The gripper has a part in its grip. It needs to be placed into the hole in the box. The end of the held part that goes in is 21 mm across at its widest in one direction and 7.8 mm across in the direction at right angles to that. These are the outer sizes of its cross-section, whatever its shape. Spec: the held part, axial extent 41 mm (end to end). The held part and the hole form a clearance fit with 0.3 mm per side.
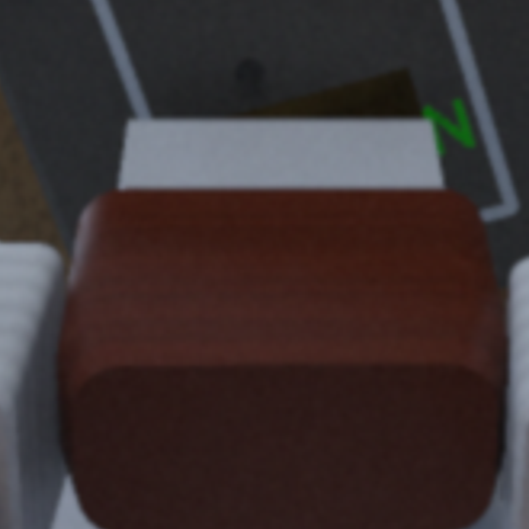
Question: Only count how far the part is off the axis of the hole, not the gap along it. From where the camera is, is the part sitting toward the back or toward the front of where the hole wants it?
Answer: front

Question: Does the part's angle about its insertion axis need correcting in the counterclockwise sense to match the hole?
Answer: Yes.

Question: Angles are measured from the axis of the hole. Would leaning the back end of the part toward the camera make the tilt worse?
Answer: Yes

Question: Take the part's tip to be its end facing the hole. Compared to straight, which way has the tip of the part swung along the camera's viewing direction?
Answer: Away from the camera

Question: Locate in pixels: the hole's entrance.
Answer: (281, 159)

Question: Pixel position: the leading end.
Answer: (280, 171)

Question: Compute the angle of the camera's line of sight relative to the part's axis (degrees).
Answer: 22

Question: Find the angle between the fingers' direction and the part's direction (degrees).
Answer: 5

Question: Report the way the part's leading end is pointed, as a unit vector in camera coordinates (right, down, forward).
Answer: [-0.07, -0.43, 0.90]

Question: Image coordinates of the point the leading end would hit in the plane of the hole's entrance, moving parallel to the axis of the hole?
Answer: (284, 148)

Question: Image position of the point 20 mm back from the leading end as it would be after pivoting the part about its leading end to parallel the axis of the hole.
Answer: (259, 299)
